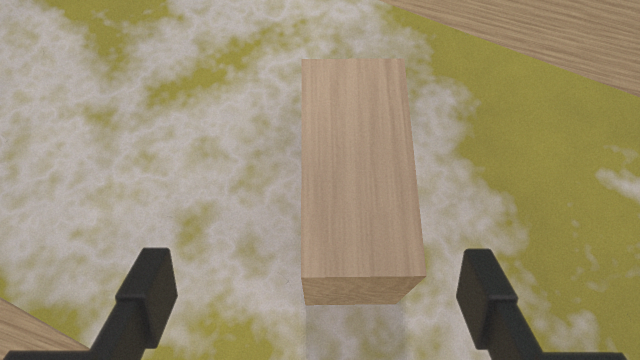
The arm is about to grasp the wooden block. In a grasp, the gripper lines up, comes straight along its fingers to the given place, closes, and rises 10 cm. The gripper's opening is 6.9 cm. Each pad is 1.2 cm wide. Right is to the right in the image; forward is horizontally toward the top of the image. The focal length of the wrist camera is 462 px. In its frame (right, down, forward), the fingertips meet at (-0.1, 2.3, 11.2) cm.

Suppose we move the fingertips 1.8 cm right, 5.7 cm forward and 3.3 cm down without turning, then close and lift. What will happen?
The fingers miss it, and close on air.
